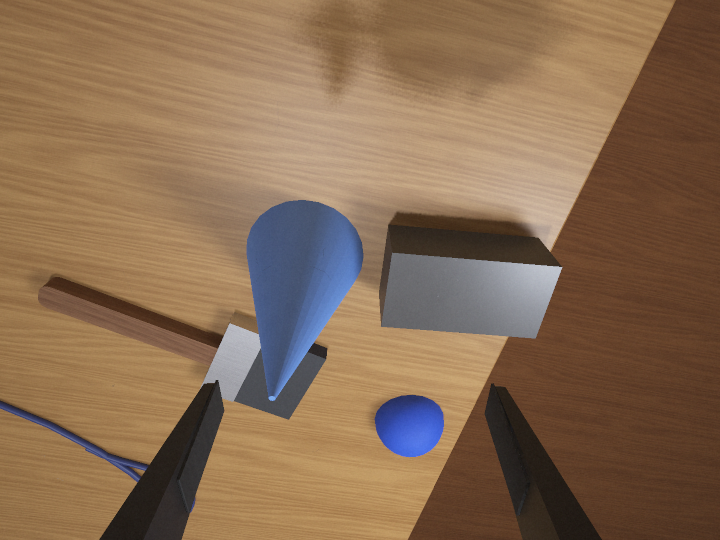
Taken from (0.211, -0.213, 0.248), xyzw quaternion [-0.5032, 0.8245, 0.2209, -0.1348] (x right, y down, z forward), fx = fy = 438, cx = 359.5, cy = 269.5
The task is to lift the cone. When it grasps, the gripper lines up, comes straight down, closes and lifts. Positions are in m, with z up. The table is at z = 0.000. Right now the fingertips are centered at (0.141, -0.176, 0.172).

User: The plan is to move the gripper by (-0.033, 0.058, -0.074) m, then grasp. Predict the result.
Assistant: It's held firmly, and lifts cleanly.

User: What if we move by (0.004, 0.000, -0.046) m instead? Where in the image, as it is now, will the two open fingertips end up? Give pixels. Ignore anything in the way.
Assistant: (253, 283) and (448, 285)

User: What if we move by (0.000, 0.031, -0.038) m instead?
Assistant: (176, 340) and (369, 342)

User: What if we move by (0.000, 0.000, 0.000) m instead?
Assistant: (221, 395) and (487, 398)

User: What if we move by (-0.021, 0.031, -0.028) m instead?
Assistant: (205, 403) and (397, 406)

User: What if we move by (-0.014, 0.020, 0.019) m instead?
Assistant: (163, 525) and (443, 528)

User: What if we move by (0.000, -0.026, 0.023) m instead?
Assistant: (302, 445) and (656, 449)

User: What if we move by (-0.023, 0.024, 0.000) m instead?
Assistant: (201, 478) and (432, 480)

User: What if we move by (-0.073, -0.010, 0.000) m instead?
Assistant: (388, 536) and (594, 538)
